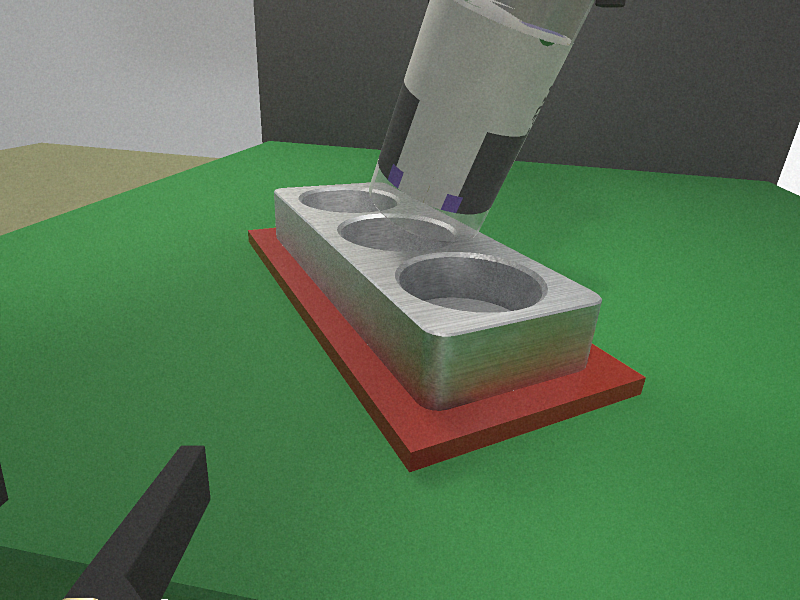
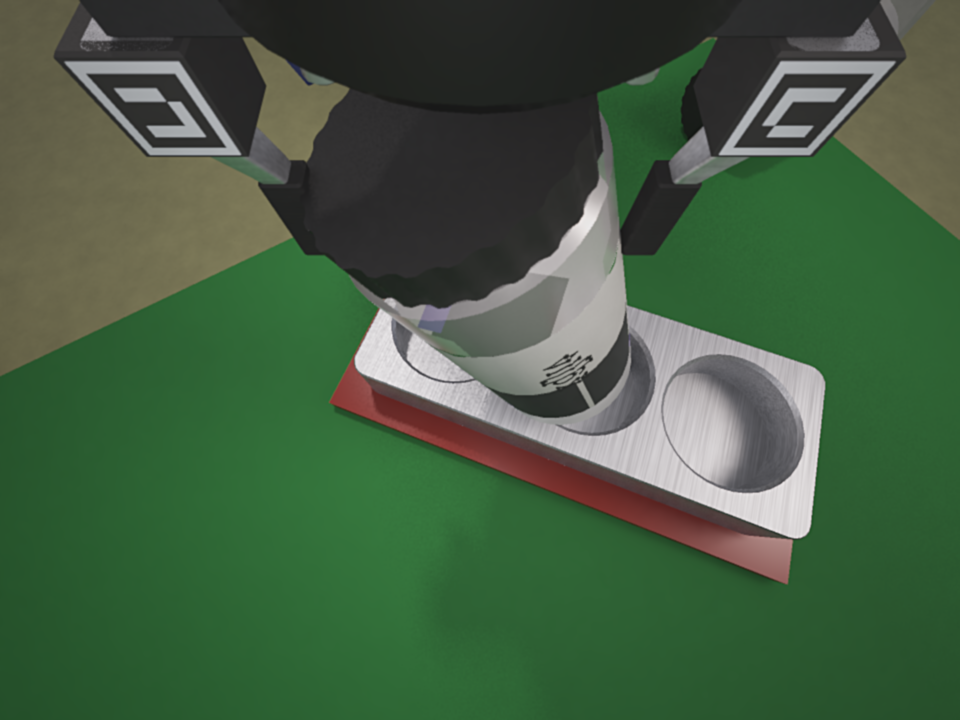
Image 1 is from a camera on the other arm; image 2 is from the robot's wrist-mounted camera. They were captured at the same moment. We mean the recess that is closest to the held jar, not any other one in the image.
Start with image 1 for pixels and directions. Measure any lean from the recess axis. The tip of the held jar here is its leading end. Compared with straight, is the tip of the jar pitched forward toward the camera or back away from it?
The tip is pitched back away from the camera.
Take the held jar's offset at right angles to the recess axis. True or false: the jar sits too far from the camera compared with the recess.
False
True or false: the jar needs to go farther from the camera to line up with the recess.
True
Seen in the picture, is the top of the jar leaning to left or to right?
right
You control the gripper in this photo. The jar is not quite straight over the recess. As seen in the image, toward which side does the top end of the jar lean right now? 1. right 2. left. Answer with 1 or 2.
1
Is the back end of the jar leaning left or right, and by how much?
Right, 16°
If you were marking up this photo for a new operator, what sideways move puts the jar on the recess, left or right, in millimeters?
Left, 13.5 mm
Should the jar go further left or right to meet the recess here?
left
